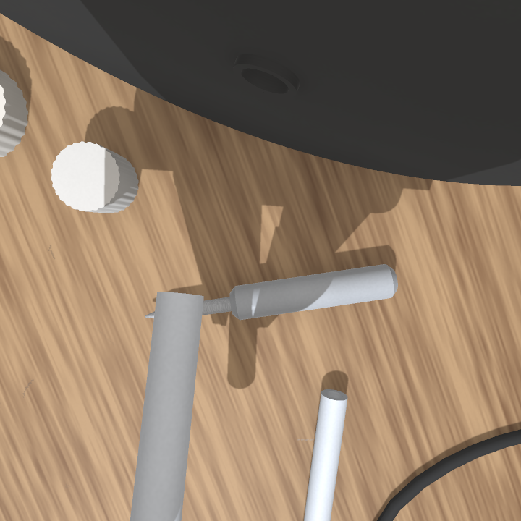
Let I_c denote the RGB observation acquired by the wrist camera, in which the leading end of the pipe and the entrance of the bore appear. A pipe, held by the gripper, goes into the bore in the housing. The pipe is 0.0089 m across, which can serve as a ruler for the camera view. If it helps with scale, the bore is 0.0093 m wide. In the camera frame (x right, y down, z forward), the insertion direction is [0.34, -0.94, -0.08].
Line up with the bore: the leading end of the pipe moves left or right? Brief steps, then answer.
Tip at (180, 294), bore at (264, 81)
Gap along the axis ≈ 42.5 mm
Pushed straight in, it lands at (255, 79)
Its miss has a component of 9.7 px left
Scale that way ≈ 5.52 px/mm
Offset = 9.7 / 5.52 = 1.8 mm
Answer: right
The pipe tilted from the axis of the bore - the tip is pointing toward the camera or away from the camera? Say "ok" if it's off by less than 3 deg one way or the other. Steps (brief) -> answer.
If it were straight, the pipe would be seen about 103° from end-on
It's seen about 87° from end-on
Its back end leans 103 - 87 = 16° toward the camera, so its tip points away from the camera
Answer: away
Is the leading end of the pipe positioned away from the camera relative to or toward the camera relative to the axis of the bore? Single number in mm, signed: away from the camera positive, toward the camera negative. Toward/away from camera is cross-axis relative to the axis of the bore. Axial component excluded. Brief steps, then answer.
Tip at (180, 294), bore at (264, 81)
Gap along the axis ≈ 42.5 mm
Pushed straight in, it lands at (255, 79)
Its miss has a component of 2.0 px away from the camera
Scale that way ≈ 1.79 px/mm
Offset = 2.0 / 1.79 = 1.1 mm
Answer: 1.1
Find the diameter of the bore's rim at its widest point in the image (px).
51 px
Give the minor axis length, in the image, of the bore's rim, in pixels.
17 px
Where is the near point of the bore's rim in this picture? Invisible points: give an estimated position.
(268, 73)
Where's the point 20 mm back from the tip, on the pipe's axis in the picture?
(168, 402)
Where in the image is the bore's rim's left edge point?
(240, 71)
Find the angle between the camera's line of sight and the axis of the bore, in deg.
72 deg
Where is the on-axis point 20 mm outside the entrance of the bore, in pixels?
(228, 186)
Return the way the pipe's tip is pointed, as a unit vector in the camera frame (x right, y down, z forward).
[0.08, -0.98, 0.16]
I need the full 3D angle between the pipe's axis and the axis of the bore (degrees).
20 deg
